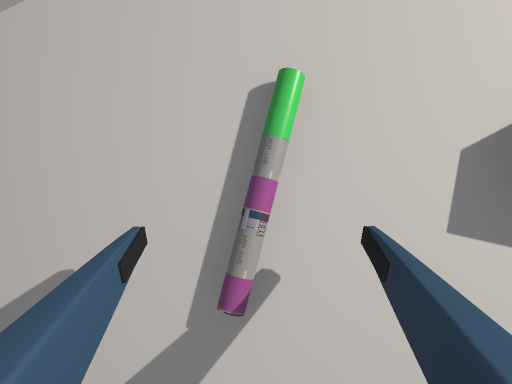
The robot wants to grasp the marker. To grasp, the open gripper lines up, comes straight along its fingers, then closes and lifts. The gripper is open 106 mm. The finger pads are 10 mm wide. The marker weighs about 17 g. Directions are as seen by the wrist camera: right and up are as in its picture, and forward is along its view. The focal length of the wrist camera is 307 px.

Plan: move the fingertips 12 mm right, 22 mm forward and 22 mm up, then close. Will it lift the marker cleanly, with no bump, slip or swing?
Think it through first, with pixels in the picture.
Open fingertips: (182, 190) and (370, 190)
Their height above the table: 11 mm
Way in: clear.
The fingers overlap it by 8 mm from their tips.
Width at the pads: 16 mm
Once gripped, the pads press on it about 15° from head-on.
Weight: about 17 g
Center of mass: (262, 188)
The pads can hold that.
Answer: Yes
